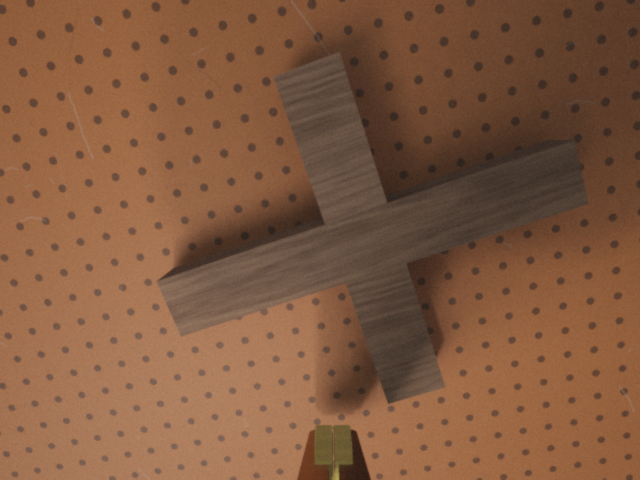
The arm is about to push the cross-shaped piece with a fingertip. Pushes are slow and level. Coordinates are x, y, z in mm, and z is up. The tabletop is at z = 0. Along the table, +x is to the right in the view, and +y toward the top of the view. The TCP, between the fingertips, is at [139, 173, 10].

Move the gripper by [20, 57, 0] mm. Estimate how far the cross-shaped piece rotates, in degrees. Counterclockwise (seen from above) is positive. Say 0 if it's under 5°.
23

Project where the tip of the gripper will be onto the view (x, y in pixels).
[396, 281]

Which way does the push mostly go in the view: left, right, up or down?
up
